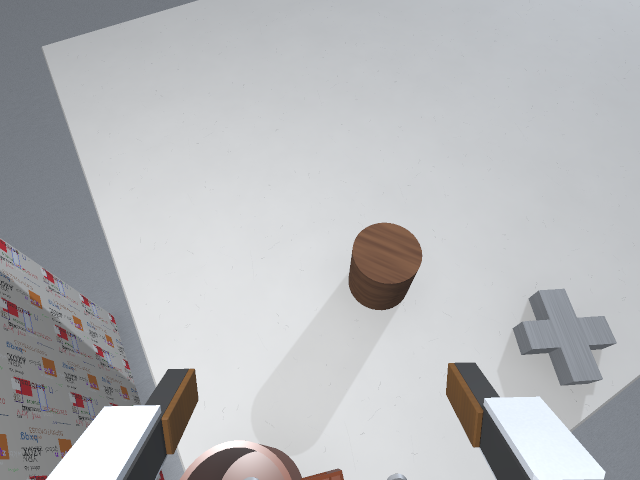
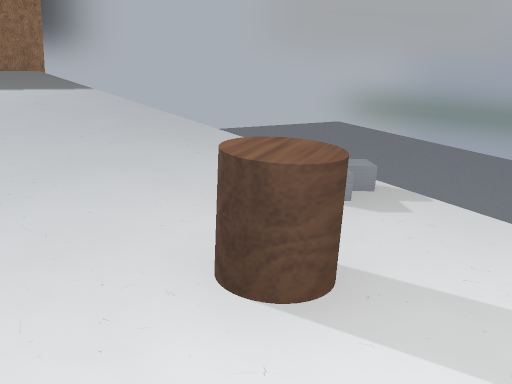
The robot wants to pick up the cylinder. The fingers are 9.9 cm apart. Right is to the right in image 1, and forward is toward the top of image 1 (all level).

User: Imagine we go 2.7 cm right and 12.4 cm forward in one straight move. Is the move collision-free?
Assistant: Yes
